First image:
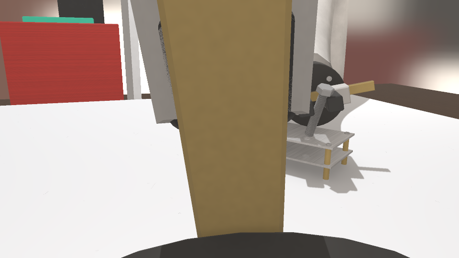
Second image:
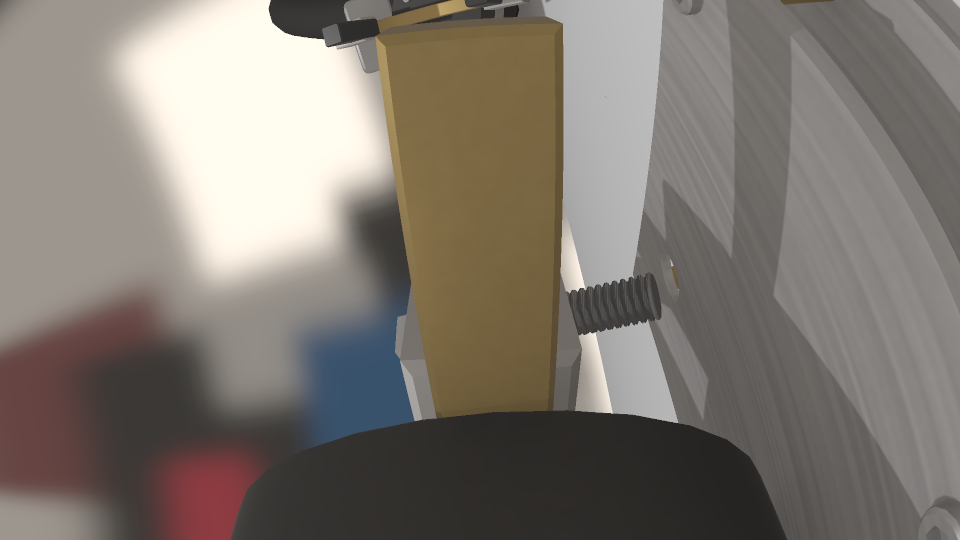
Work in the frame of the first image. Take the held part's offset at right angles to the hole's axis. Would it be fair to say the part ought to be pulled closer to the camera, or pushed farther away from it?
pulled
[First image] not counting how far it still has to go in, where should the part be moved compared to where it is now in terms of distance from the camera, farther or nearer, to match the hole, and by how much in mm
nearer, 2.1 mm
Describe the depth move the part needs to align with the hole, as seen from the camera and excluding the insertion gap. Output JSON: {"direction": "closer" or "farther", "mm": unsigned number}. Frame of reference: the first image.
{"direction": "closer", "mm": 2.1}
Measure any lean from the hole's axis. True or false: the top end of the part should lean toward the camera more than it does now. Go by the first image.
False
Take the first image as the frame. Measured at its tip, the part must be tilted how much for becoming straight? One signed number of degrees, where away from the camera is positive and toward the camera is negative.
-16.9°
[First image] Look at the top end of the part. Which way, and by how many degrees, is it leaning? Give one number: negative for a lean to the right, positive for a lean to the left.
-13.4°
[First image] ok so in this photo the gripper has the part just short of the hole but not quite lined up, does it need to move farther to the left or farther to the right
farther to the left
